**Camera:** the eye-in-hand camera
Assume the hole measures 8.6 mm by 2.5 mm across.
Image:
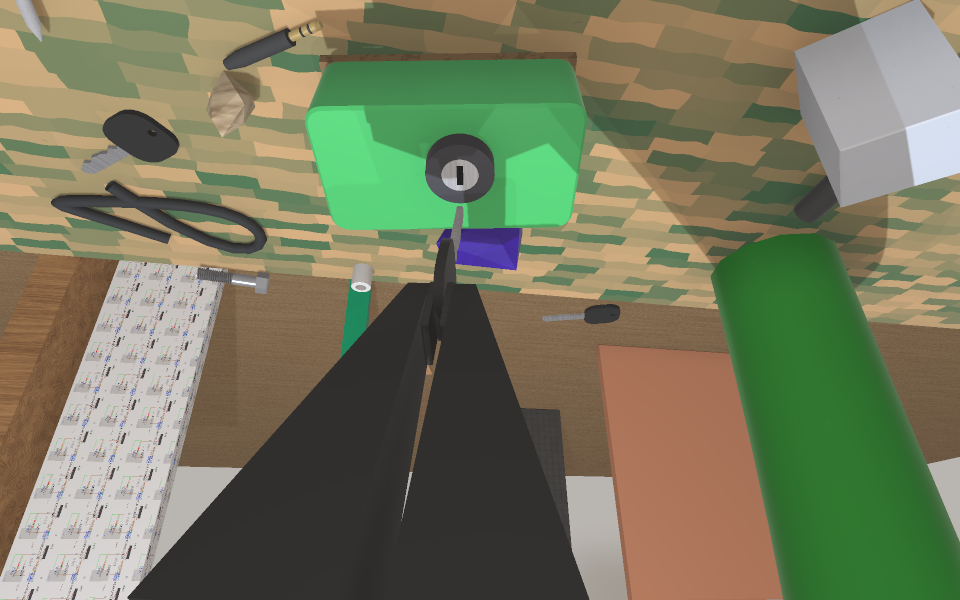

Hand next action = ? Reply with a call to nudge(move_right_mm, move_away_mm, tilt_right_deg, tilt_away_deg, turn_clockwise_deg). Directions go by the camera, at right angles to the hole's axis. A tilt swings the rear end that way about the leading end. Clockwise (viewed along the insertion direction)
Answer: nudge(-0.6, -6.3, 5, 9, 1)
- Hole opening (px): x=460, y=175
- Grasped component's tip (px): x=460, y=211
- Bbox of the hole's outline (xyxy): [456, 165, 463, 185]
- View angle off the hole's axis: 35.2°
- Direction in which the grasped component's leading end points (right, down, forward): [0.07, -0.64, 0.77]
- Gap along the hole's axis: 13 mm
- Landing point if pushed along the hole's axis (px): x=461, y=189
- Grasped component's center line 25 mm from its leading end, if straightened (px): x=459, y=258
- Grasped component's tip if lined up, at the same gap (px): x=459, y=197
